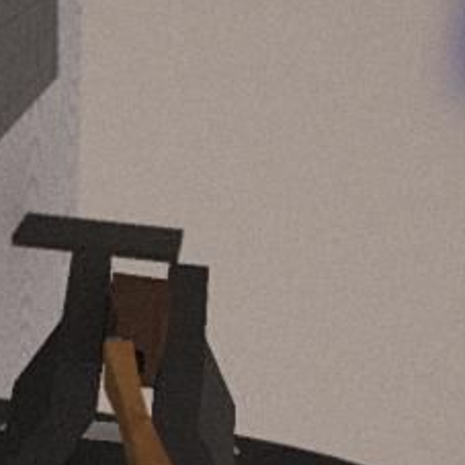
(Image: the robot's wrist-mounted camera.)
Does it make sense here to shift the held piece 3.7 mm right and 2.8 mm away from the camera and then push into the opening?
No. Tilt the held piece's rear end 9° left, pivoting on its leading end. Twist it 8° clockwise, as seen from its rear end. Then make that move, and push it straight in.
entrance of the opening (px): (135, 363)
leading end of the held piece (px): (112, 348)
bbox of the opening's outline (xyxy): [124, 349, 145, 376]
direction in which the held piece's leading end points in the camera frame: [-0.18, -0.43, 0.89]
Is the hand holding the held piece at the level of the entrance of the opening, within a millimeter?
yes
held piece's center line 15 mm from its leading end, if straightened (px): (110, 398)
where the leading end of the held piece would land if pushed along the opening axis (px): (113, 347)
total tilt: 9°
